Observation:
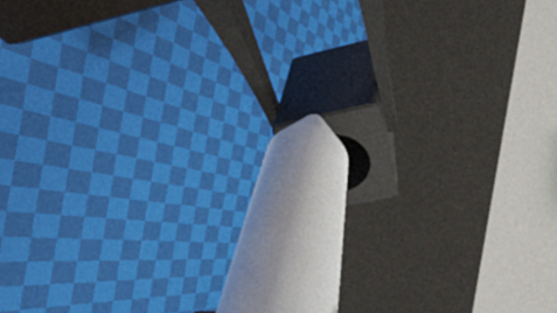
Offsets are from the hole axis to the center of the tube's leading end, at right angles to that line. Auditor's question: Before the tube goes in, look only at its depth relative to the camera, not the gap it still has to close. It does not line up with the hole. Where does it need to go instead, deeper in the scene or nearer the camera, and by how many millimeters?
Deeper in the scene, 18.5 mm
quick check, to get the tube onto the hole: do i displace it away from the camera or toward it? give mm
away from the camera, 18.5 mm
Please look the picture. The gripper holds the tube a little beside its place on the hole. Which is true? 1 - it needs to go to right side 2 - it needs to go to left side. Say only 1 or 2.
1
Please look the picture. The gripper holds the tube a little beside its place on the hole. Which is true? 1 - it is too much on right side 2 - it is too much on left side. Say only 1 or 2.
2
